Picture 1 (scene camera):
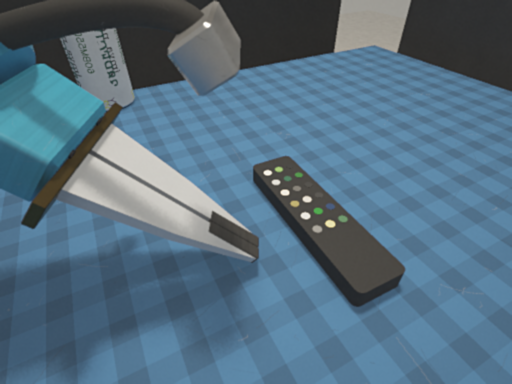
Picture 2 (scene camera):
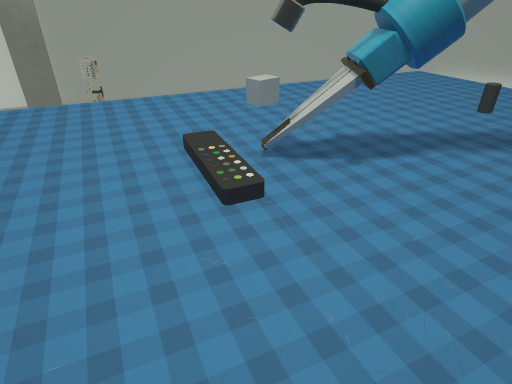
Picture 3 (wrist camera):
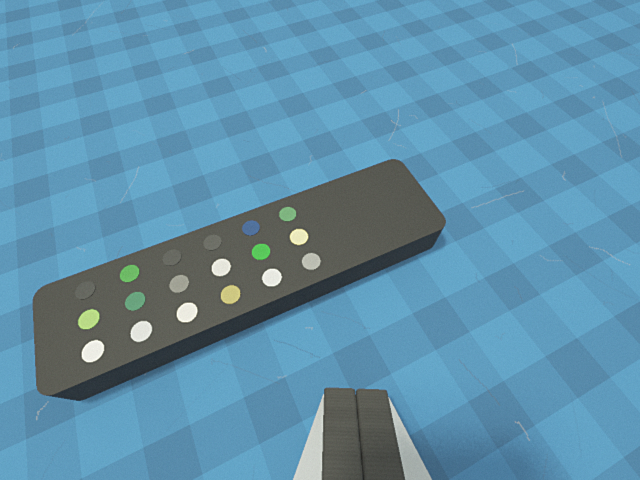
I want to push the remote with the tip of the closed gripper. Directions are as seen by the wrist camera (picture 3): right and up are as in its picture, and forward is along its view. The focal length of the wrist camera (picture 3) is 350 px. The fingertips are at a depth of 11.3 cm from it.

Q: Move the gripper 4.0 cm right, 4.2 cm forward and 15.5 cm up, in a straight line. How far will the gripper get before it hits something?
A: All the way
